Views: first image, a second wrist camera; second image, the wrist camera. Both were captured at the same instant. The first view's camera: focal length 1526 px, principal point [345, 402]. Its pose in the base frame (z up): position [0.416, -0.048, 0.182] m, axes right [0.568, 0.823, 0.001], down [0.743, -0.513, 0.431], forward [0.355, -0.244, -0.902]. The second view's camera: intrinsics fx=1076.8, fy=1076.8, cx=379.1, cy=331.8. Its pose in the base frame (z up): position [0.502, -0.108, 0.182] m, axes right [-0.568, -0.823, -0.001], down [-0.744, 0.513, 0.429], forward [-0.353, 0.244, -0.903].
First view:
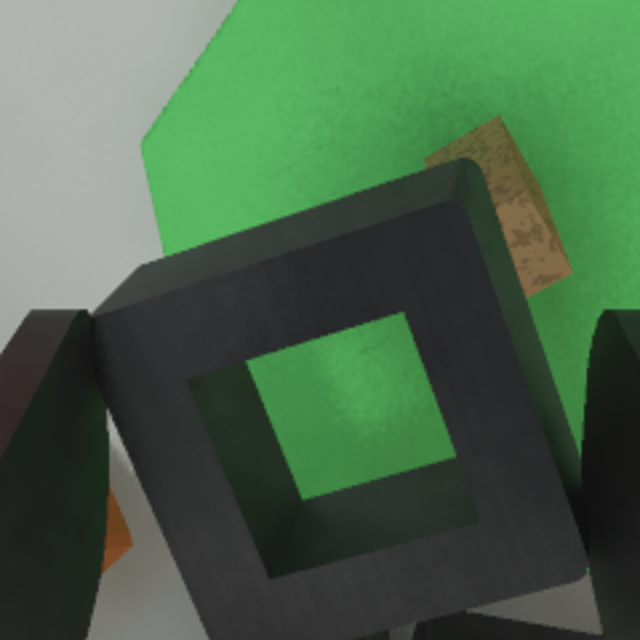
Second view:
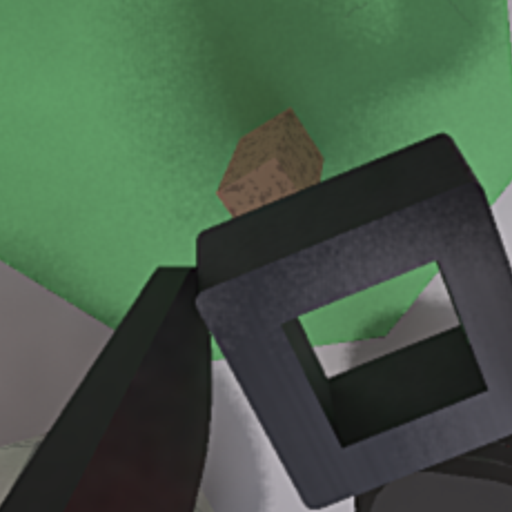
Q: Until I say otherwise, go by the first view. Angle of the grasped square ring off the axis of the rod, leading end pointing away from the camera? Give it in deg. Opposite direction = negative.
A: 5.7
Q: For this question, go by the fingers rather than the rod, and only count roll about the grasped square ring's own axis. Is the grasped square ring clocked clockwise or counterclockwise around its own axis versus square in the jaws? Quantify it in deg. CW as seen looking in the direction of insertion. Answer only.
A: 20.5 degrees counterclockwise
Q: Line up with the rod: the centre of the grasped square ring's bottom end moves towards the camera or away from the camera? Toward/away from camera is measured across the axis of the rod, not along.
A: Away
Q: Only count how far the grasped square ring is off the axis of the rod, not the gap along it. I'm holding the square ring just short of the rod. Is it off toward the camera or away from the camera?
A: It's off toward the camera.
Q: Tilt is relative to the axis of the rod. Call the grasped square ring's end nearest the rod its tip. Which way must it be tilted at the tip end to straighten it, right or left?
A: left
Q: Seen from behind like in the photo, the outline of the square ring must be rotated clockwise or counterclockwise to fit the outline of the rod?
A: counterclockwise
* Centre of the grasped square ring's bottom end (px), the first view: [361, 382]
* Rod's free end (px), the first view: [505, 257]
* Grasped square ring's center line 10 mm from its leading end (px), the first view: [343, 426]
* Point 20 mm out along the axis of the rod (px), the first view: [526, 332]
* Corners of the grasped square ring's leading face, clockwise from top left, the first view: [126, 269], [476, 151], [594, 495], [260, 585]
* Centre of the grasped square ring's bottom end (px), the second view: [368, 293]
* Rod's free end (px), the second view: [265, 204]
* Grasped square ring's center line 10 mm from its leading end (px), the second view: [381, 335]
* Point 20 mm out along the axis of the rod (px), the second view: [250, 255]
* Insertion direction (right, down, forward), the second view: [0.00, -0.43, 0.90]
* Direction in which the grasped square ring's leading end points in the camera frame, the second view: [-0.15, -0.49, 0.86]
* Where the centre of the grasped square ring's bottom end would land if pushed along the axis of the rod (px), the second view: [370, 207]
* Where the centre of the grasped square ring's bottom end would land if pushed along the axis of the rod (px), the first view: [358, 253]
